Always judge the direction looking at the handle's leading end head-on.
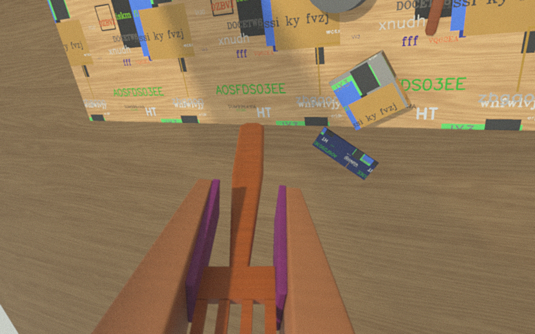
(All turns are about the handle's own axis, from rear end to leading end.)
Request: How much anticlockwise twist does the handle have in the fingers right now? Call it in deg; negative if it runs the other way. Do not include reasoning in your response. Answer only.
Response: -6
